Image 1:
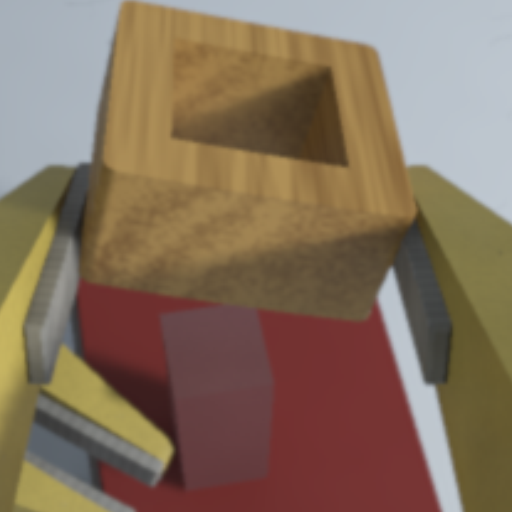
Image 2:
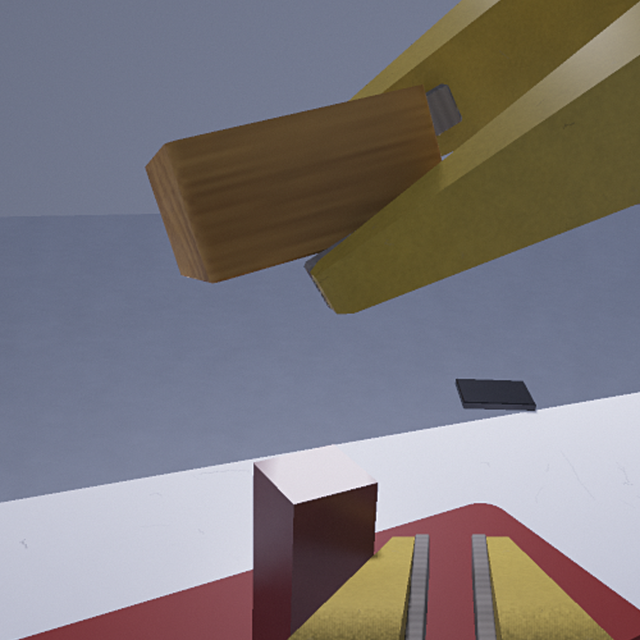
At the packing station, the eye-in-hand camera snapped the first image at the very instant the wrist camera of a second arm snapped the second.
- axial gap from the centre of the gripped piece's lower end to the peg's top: 38.1 mm
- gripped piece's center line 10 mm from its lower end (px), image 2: (289, 181)
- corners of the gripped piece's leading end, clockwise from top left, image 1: (98, 102), (339, 145), (370, 324), (76, 282)
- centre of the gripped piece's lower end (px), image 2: (308, 246)
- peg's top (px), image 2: (315, 472)
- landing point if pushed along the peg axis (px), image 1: (225, 339)
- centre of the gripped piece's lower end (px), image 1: (223, 207)
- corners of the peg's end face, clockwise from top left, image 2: (253, 462), (333, 444), (378, 482), (293, 504)

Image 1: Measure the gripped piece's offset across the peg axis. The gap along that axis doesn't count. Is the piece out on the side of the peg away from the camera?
Yes

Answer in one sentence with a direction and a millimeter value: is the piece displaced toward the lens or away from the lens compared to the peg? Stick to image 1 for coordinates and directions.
It is displaced 1.7 mm away from the lens.

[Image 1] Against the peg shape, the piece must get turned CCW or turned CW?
CCW
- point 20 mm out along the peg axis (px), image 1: (213, 287)
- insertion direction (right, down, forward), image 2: [-0.09, 0.93, 0.35]
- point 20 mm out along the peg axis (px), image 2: (319, 360)

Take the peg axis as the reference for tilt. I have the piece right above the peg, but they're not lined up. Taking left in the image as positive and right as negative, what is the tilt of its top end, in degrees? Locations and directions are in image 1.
-14°

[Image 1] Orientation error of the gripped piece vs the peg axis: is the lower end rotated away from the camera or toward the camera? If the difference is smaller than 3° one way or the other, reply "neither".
toward
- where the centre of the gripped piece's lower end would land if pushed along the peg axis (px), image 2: (302, 469)

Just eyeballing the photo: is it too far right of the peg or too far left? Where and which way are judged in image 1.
It's too far right.

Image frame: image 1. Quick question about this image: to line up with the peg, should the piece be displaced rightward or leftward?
It should be displaced leftward.
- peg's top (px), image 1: (215, 348)

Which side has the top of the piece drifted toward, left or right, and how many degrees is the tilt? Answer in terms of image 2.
Left, 18°

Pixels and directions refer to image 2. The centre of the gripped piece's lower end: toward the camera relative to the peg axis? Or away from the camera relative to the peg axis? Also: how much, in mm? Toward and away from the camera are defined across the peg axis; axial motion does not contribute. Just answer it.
away, 1.0 mm

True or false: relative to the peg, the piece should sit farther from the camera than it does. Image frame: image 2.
False
